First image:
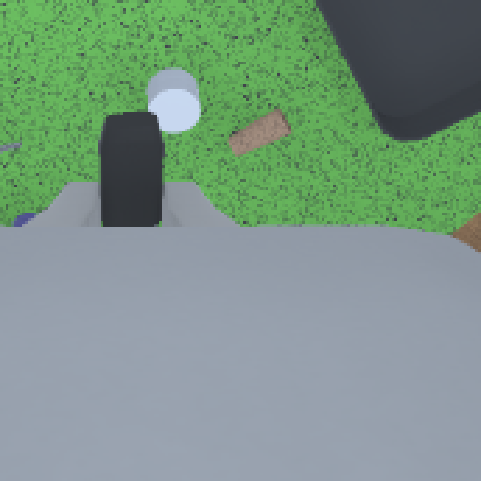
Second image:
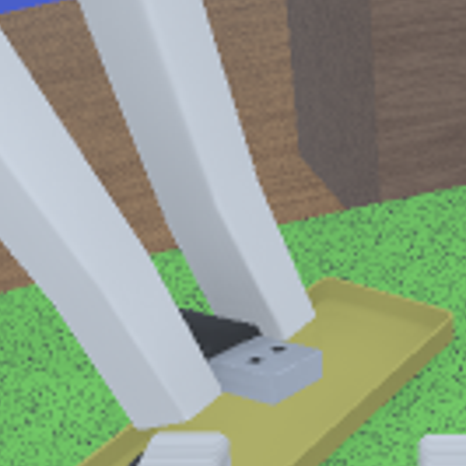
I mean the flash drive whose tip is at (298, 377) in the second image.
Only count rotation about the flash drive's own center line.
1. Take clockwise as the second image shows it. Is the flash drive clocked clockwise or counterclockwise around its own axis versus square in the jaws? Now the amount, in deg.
Clockwise, 11 deg
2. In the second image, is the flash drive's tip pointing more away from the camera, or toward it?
Toward
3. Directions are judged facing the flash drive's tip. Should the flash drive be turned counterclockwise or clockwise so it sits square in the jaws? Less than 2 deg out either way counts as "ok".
Counterclockwise
